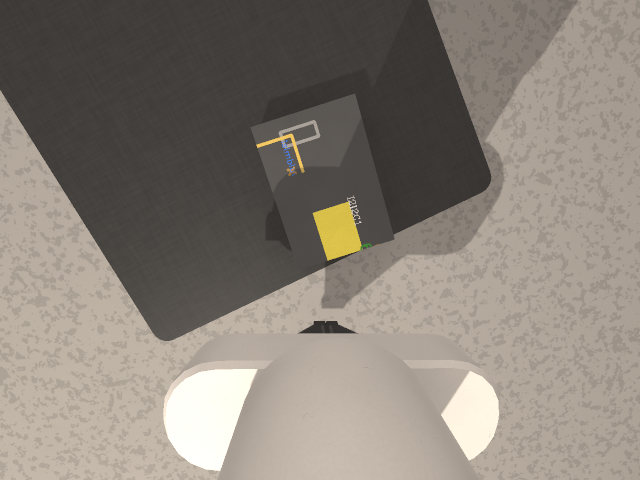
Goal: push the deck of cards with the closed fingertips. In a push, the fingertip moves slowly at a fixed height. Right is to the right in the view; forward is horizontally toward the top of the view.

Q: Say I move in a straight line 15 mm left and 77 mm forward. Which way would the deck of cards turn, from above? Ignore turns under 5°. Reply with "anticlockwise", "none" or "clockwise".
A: clockwise

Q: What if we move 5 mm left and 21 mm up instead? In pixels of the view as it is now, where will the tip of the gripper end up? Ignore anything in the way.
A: (319, 342)

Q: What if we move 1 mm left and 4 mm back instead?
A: (323, 332)

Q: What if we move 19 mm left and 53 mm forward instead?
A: (297, 249)
